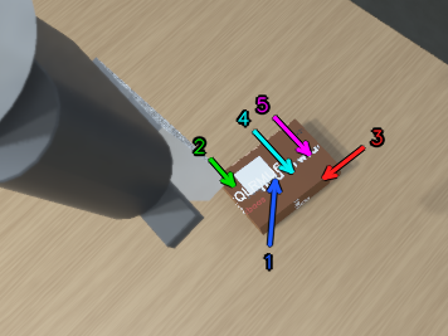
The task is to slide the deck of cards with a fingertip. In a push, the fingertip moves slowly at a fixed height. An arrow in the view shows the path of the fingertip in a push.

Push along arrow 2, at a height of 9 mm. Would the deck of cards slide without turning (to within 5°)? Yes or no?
No
